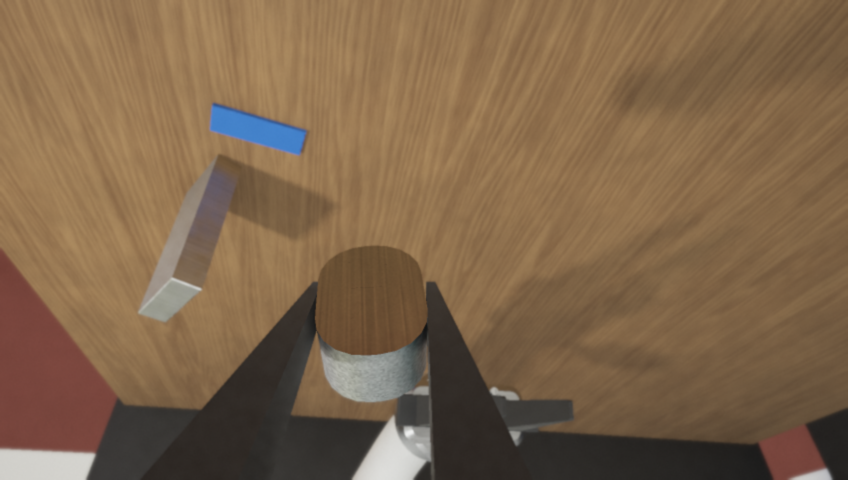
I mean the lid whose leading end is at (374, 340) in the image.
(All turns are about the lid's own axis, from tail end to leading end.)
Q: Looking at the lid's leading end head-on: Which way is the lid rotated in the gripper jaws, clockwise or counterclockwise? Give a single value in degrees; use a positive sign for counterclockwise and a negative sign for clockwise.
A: -6
